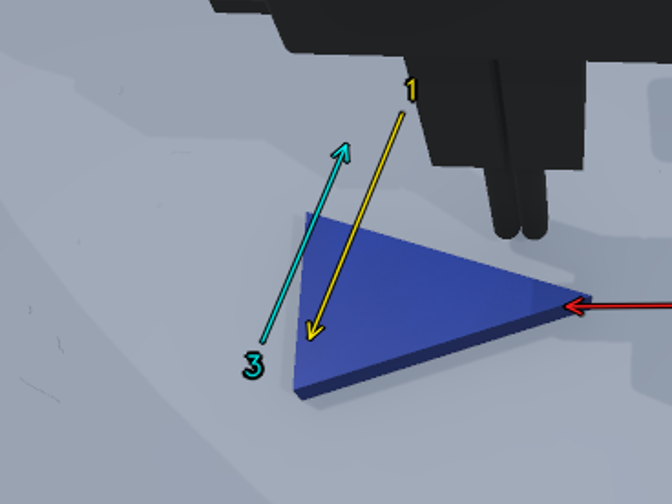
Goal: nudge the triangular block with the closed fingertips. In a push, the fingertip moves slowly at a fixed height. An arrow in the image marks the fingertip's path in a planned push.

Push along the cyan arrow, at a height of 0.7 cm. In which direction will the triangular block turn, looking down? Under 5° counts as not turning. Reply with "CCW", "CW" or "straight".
CW
